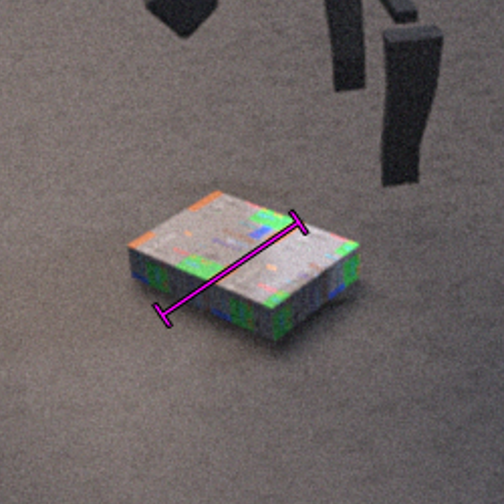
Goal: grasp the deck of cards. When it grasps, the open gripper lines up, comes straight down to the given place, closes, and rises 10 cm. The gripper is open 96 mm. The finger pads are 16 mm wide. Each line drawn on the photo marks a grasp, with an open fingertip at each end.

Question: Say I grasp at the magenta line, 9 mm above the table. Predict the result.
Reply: It's held firmly, and lifts cleanly.
